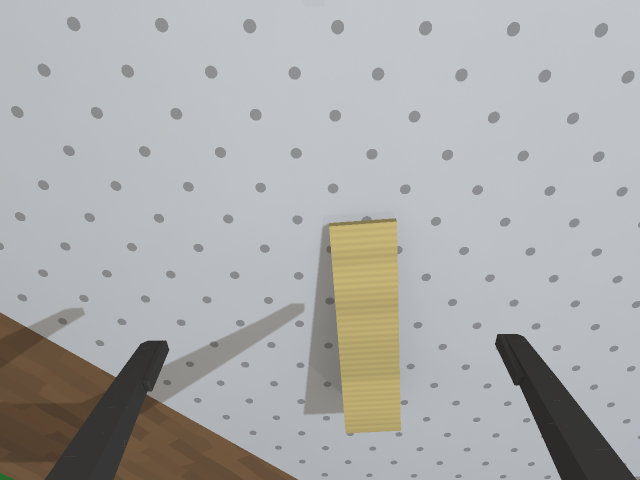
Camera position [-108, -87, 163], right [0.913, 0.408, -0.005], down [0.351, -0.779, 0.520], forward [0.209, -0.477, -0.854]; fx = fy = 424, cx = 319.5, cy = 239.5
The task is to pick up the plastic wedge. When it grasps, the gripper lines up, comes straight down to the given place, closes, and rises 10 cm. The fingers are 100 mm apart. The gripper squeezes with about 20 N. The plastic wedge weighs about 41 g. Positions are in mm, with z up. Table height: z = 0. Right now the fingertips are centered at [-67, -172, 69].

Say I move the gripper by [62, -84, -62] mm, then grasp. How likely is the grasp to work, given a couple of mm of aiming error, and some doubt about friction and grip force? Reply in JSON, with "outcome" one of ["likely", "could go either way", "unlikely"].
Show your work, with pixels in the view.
Open fingertips: [276, 395] and [456, 392]
Their height above the table: 6 mm
Way in: clear.
The fingers overlap it by 17 mm from their tips.
Width at the pads: 28 mm
Once gripped, the pads press on it head-on.
Weight: about 41 g
Center of mass: [368, 352], 35 mm horizontally from the middle of where it's gripped
The pads can hold that.
Answer: {"outcome": "likely"}
